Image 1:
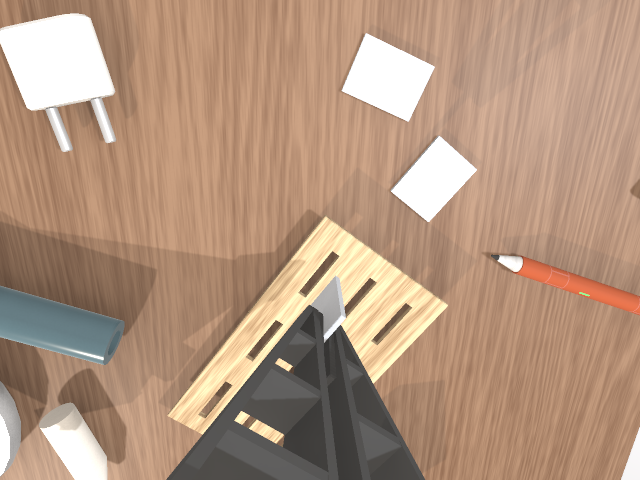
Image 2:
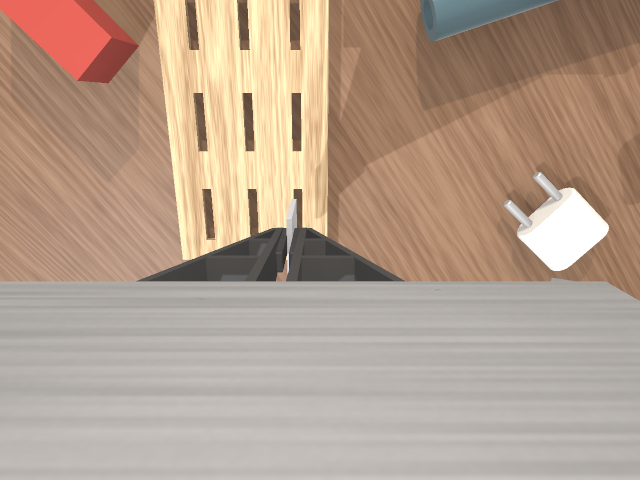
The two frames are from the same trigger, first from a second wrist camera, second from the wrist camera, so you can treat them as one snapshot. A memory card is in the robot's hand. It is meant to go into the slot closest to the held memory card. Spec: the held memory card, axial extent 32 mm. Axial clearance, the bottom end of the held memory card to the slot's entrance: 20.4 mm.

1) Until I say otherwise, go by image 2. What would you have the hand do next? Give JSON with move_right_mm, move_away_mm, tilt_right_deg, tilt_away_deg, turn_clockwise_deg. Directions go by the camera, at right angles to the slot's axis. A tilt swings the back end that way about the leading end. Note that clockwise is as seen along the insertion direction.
{"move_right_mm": 0.8, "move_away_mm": 0.8, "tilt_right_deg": 0, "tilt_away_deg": 0, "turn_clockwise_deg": 0}
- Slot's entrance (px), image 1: (318, 274)
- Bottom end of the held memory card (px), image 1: (319, 297)
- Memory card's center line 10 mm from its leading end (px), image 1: (320, 309)
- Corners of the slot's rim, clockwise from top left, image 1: (332, 251), (339, 256), (305, 297), (298, 292)
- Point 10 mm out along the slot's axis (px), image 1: (319, 284)
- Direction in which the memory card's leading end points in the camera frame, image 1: [-0.03, -0.34, 0.94]
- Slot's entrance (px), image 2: (298, 214)
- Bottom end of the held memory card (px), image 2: (294, 224)
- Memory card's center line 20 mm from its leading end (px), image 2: (291, 238)
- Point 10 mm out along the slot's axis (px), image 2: (297, 220)
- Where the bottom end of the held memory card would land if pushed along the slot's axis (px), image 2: (296, 213)
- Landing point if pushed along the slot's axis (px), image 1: (318, 277)
